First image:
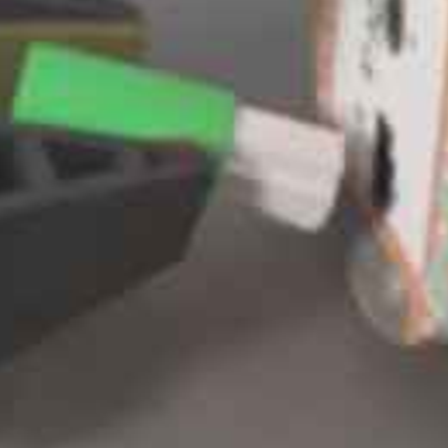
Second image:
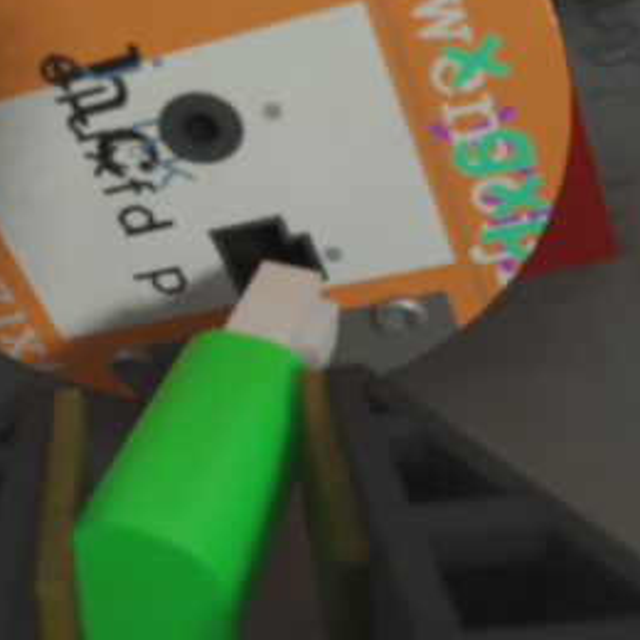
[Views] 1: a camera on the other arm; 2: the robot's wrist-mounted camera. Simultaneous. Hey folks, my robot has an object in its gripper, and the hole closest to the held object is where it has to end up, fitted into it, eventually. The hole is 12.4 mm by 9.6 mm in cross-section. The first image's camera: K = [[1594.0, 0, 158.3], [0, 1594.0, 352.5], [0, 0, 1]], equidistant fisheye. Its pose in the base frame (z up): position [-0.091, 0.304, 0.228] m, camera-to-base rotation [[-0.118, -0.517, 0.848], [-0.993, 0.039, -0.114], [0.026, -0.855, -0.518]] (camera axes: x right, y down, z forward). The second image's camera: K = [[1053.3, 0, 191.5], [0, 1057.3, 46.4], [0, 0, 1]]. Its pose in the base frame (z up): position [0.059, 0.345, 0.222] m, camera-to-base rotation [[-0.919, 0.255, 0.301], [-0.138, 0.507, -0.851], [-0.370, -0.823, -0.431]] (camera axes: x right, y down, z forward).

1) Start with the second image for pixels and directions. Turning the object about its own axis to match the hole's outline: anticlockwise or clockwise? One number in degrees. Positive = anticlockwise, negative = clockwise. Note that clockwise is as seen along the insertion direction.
20
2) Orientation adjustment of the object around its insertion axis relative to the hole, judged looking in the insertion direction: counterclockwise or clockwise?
counterclockwise
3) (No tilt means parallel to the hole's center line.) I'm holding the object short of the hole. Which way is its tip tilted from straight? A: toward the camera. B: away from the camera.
B
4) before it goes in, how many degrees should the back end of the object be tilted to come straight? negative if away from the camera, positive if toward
-9°
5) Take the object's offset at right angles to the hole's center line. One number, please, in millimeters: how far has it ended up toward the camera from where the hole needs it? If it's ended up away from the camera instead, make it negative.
+1 mm
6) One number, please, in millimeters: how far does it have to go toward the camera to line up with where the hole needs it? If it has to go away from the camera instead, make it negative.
-1 mm
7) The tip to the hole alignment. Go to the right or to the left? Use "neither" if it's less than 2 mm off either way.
left
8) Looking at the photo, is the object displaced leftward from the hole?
No
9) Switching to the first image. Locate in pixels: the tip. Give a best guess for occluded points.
(331, 183)
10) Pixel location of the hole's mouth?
(381, 167)
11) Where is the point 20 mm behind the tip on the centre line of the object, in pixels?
(183, 143)
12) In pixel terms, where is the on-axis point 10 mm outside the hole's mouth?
(308, 169)
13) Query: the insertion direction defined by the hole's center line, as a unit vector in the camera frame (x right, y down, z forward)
[0.99, -0.04, 0.11]
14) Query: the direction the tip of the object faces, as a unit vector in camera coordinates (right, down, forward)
[0.96, 0.24, 0.10]
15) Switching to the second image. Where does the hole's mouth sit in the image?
(264, 267)
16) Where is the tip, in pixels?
(290, 309)
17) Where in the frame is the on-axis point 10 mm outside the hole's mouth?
(257, 328)
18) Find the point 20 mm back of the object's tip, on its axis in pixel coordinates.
(233, 423)
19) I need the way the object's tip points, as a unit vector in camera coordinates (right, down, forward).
[0.36, -0.33, 0.87]
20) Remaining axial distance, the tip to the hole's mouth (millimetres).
8 mm
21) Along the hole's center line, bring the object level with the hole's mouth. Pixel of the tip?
(294, 263)
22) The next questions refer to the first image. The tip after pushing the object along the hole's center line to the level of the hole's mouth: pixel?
(387, 182)
